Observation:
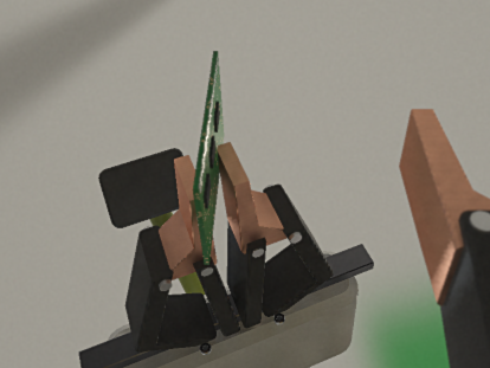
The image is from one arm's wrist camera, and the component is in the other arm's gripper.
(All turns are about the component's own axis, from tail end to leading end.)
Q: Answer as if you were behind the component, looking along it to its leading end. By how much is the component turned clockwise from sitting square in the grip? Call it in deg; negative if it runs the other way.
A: -24

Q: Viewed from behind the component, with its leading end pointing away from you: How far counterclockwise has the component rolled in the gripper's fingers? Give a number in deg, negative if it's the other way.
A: 24
